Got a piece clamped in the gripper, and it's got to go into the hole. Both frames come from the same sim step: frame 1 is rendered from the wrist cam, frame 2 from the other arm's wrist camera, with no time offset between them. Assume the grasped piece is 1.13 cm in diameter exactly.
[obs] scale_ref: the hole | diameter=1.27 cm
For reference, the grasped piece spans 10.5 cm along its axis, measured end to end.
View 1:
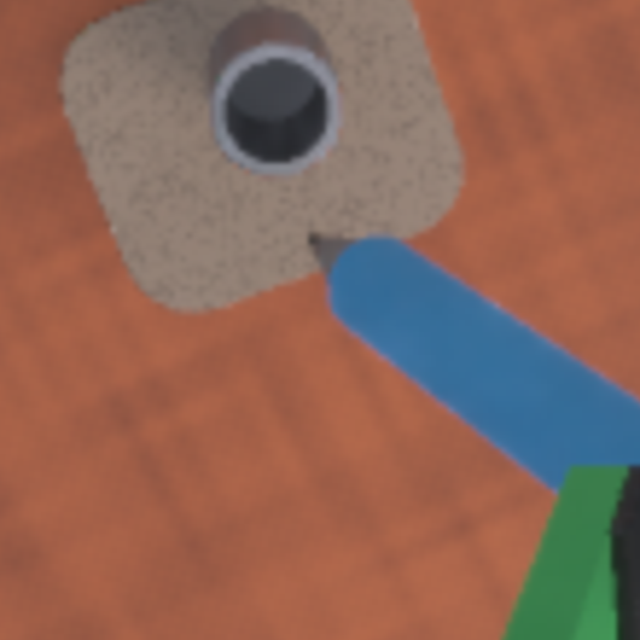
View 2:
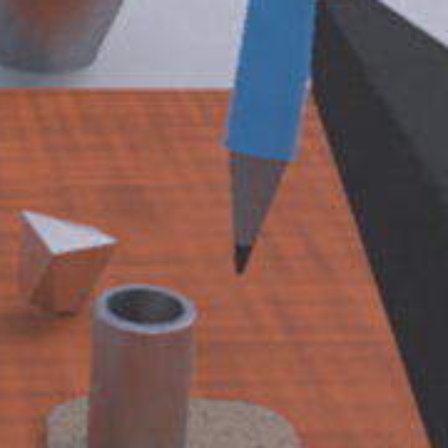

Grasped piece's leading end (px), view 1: [312, 238]
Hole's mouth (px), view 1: [276, 111]
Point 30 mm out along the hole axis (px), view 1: [287, 168]
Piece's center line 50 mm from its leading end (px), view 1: [495, 373]
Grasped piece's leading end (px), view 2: [238, 274]
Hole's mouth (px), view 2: [145, 306]
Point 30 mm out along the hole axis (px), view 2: [156, 131]
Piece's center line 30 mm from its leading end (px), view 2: [270, 86]
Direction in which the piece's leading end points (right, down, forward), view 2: [-0.16, 0.99, 0.02]
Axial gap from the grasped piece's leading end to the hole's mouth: 6.7 mm
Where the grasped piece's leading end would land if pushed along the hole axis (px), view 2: [235, 312]
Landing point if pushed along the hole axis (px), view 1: [309, 224]

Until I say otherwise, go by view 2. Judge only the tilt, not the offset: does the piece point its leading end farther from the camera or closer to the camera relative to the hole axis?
Closer

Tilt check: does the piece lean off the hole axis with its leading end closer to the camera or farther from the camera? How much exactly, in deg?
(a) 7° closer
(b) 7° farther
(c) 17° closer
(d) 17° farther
c

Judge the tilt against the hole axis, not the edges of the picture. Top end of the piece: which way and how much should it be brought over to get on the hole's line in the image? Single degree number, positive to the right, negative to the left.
-5°

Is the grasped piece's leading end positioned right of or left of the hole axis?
Right

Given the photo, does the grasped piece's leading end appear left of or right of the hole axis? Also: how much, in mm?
Right, 14.3 mm

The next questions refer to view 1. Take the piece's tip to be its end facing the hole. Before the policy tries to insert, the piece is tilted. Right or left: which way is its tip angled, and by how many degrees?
Left, 18 degrees

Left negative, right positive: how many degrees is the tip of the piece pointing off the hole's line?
-18°

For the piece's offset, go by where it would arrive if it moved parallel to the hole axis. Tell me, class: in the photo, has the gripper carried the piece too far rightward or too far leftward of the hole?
It has carried it too far rightward.

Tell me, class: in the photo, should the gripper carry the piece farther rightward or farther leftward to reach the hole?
It should carry it farther leftward.
